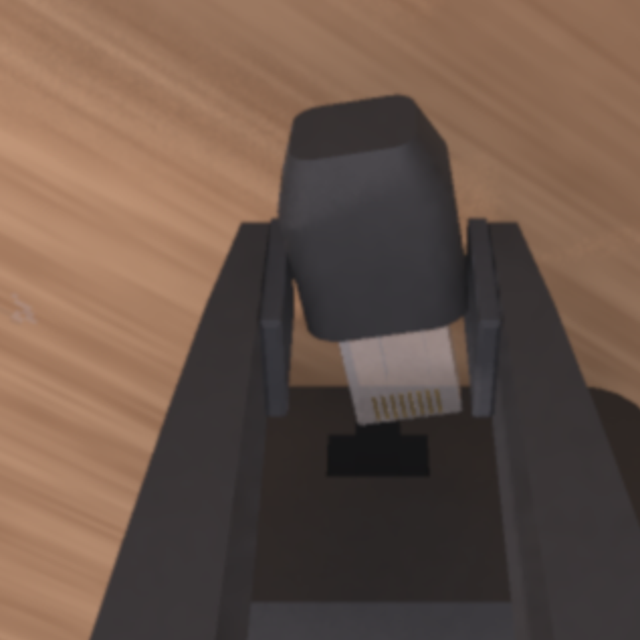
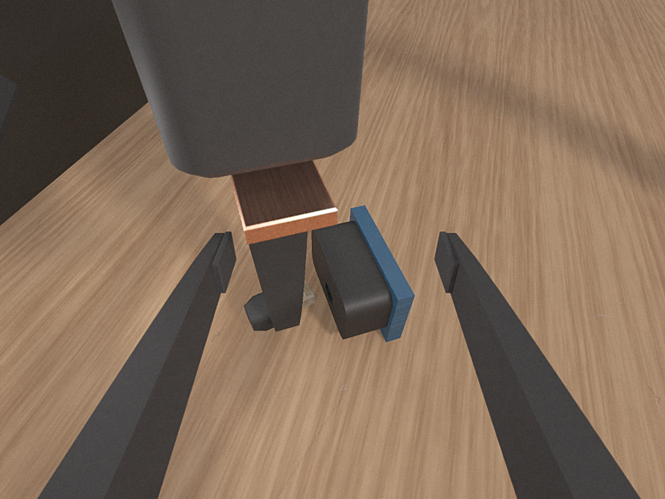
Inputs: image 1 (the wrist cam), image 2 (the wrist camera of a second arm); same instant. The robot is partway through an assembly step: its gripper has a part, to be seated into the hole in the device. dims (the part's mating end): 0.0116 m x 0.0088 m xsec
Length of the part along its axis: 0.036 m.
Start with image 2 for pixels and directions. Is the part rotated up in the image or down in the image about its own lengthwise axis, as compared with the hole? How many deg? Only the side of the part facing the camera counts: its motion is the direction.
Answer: 0.0°
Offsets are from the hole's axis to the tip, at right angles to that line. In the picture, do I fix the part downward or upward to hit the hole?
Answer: Fix it downward in the picture.
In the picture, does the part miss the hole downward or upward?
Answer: It misses upward in the picture.
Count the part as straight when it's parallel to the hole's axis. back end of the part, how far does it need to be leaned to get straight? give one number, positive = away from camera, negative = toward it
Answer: +4.9°
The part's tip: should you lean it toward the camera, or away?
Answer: toward
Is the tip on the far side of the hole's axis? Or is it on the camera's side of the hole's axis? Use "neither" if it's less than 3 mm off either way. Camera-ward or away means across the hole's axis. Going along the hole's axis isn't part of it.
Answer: neither
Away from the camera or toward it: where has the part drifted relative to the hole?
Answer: Away from it
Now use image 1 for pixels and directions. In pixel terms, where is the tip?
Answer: (409, 399)
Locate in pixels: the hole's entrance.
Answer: (378, 454)
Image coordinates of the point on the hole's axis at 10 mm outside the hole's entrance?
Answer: (378, 392)
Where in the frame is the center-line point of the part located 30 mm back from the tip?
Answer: (363, 176)
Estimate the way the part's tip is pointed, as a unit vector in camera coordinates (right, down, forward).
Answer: [0.17, 0.80, 0.58]
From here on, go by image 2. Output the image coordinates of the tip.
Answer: (310, 291)
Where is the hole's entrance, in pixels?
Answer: (329, 293)
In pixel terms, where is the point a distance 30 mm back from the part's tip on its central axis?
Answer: (259, 313)
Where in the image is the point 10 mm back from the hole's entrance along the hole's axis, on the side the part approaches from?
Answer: (311, 297)
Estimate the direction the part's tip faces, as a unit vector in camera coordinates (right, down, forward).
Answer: [0.88, -0.36, 0.32]
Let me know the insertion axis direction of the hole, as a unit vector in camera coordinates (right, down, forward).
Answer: [0.95, -0.23, 0.22]
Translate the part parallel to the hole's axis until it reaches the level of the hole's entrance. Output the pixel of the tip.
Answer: (327, 287)
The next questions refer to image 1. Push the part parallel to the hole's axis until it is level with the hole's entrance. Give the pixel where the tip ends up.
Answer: (408, 460)
